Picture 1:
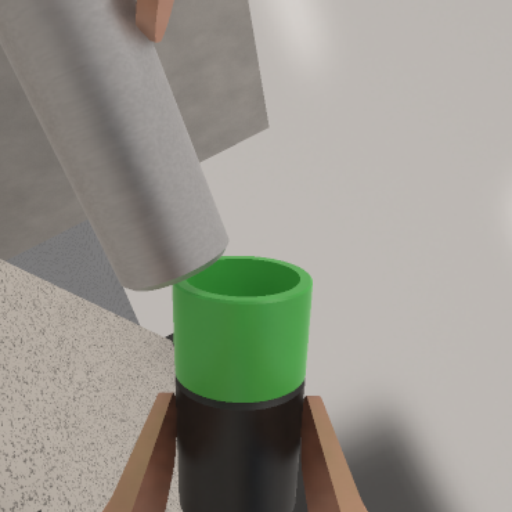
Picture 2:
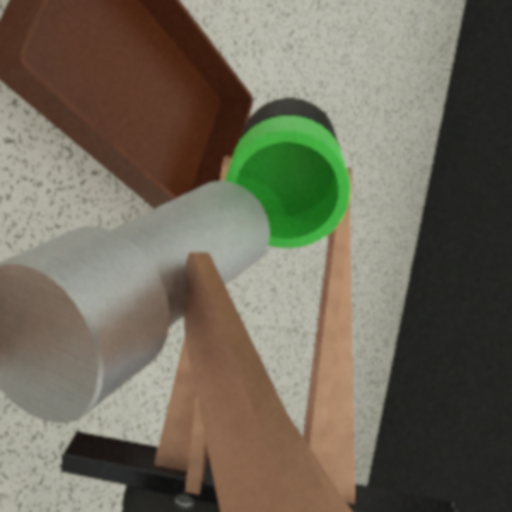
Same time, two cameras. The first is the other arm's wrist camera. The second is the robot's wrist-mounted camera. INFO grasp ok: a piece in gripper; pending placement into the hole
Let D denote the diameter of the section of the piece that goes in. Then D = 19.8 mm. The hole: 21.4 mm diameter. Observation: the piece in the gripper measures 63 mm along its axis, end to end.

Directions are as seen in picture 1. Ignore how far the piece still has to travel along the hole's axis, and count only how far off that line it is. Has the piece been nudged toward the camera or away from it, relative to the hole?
Toward it
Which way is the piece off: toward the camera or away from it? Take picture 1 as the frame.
Toward the camera, 7 mm.
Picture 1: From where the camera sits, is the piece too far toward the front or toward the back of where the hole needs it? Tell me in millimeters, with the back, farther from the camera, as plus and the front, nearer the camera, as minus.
-7 mm
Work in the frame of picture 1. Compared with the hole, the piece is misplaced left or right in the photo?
Left
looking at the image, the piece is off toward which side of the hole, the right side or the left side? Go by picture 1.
the left side
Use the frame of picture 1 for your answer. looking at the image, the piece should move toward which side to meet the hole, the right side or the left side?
the right side
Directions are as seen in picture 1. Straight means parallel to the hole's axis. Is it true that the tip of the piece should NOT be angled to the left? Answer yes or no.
no
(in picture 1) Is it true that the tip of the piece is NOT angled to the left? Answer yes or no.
yes
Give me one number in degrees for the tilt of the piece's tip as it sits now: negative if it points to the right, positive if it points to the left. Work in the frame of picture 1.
-21°
